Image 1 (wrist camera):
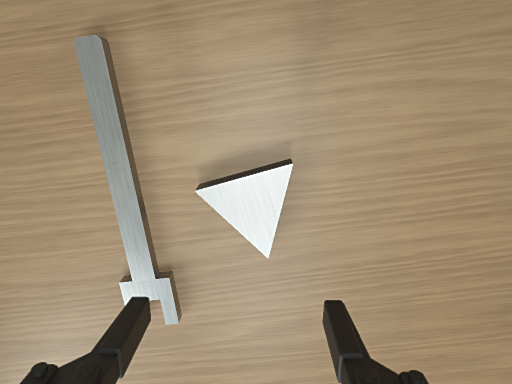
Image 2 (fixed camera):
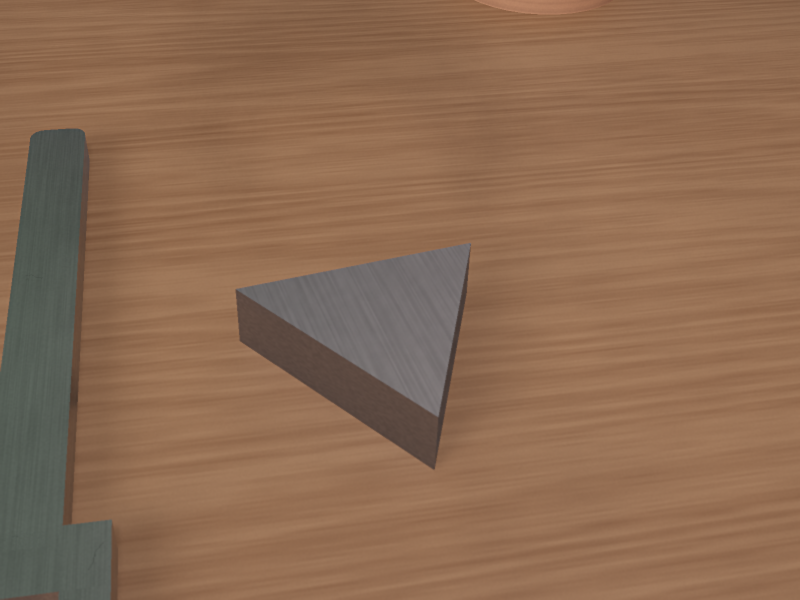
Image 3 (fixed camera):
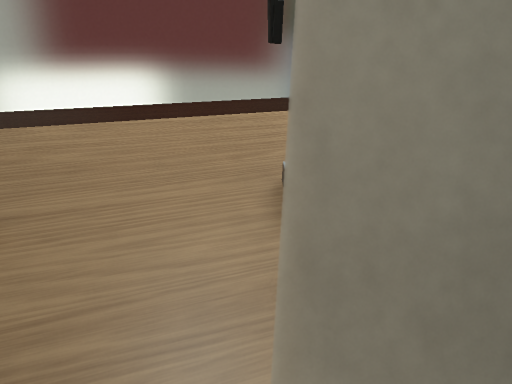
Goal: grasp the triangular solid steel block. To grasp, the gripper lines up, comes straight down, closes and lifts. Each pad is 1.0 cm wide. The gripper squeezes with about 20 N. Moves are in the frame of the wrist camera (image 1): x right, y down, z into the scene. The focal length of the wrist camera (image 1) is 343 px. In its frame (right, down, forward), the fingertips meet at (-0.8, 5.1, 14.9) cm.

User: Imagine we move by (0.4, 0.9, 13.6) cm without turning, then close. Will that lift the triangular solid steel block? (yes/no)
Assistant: no

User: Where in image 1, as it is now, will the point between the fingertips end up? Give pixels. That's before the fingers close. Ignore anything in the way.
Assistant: (250, 265)

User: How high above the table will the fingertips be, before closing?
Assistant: 1.1 cm
